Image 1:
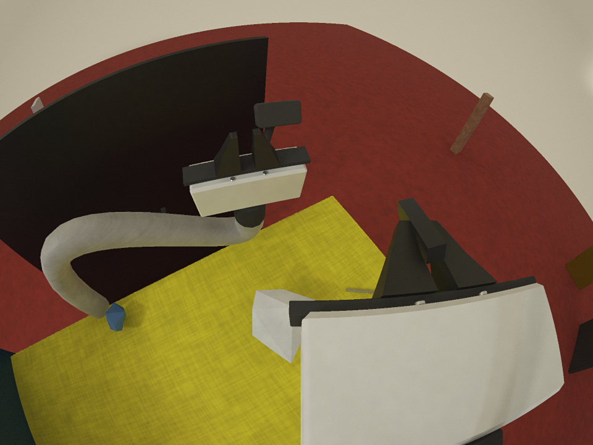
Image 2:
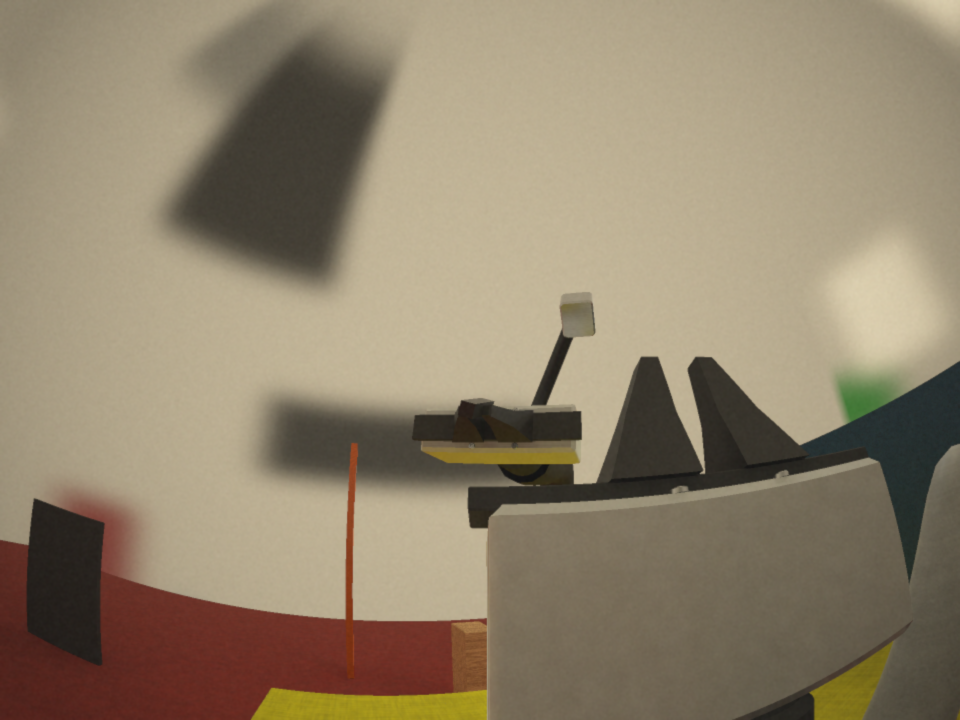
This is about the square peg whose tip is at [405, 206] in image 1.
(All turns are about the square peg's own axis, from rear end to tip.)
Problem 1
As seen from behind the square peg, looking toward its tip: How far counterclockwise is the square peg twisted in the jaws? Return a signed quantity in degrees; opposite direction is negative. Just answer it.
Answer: +16
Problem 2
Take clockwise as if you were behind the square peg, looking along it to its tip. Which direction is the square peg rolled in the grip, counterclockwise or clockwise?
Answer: counterclockwise
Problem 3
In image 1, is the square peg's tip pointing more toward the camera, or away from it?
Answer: away
